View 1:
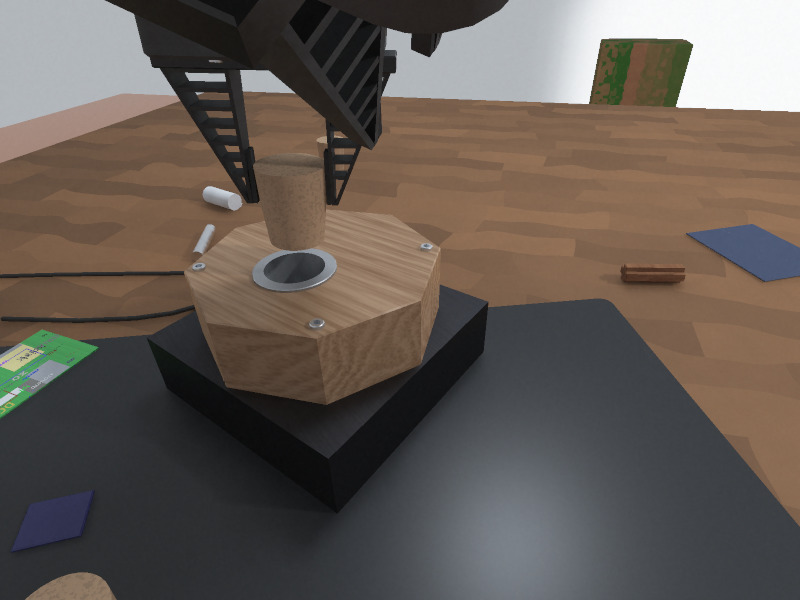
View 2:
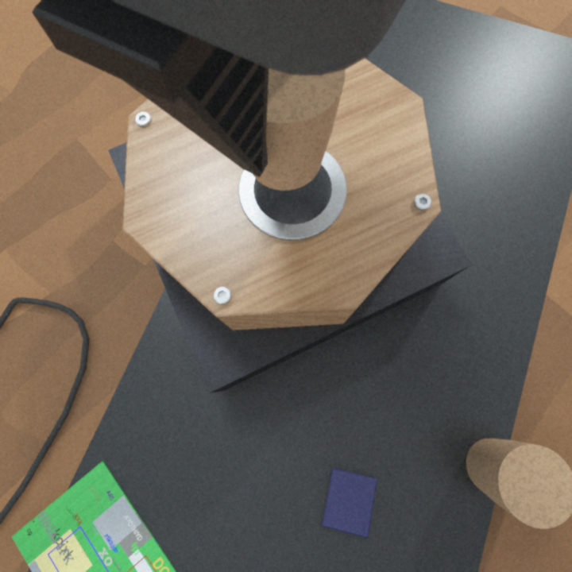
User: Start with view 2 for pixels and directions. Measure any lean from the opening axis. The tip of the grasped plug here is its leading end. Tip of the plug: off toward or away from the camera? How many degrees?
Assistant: Toward, 2°
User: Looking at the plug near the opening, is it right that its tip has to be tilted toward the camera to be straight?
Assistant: No
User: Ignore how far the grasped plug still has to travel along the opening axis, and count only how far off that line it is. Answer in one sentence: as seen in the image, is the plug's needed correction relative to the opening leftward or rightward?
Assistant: Its needed correction is rightward.
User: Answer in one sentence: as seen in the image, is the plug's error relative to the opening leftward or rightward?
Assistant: Its error is leftward.
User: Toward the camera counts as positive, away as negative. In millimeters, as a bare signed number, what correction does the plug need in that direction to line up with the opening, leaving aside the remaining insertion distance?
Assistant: 4.6
